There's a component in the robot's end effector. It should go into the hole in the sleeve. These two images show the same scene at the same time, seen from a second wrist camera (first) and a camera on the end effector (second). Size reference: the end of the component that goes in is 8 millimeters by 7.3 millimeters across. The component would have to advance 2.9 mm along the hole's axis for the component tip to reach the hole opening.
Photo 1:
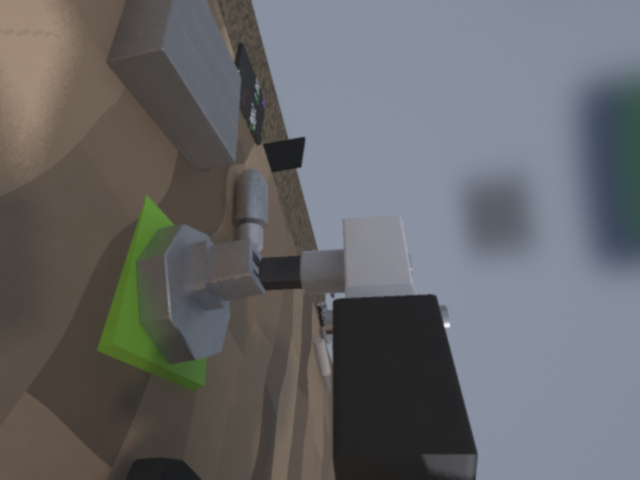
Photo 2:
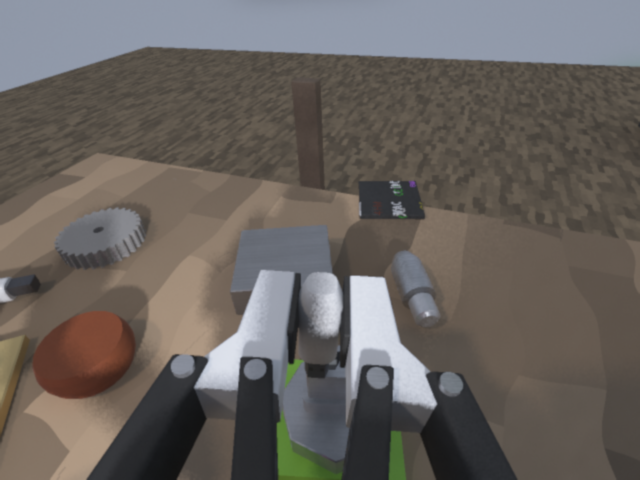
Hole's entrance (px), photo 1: [257, 266]
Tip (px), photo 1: [263, 275]
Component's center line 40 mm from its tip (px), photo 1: [400, 267]
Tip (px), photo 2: [316, 368]
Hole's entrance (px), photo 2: [327, 360]
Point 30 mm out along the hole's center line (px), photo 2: [324, 297]
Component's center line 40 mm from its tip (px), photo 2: [321, 289]
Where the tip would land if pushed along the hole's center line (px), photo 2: [317, 373]
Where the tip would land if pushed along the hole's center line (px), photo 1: [253, 277]

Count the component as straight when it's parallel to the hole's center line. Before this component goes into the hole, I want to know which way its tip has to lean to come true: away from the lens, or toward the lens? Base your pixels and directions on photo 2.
Toward the lens

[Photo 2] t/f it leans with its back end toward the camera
true

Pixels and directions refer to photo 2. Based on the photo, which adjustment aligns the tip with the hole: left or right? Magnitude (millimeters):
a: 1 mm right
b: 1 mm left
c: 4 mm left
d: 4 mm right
d

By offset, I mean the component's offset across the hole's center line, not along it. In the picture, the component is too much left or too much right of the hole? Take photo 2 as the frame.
Too much left

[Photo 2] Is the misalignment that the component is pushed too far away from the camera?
No

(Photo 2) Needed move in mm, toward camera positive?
-5 mm

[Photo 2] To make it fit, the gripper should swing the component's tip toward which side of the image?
Right

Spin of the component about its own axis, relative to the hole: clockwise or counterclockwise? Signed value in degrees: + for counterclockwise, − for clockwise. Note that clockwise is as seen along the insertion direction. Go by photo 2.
1

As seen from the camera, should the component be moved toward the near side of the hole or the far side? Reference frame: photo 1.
far
